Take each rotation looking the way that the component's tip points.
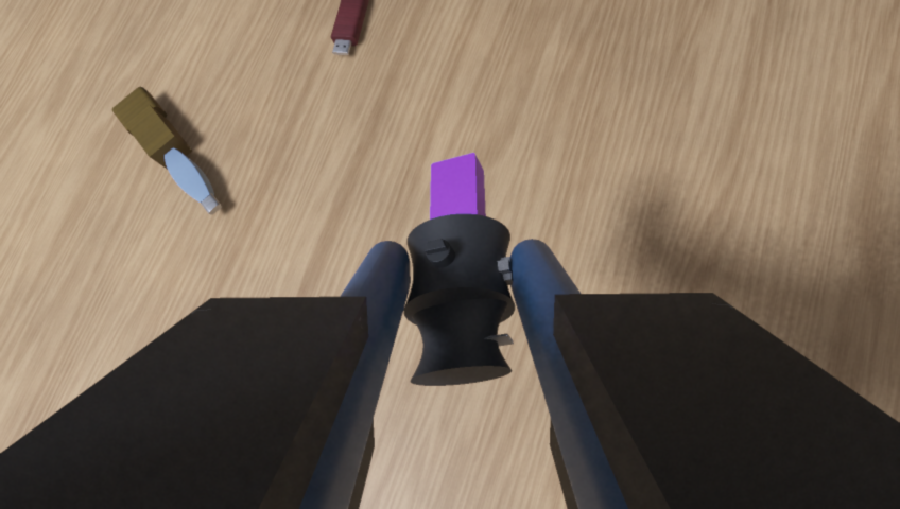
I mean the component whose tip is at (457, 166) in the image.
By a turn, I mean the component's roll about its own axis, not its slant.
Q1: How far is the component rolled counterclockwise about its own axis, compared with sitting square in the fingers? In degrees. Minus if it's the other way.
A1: 20.4

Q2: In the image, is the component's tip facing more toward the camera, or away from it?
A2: away
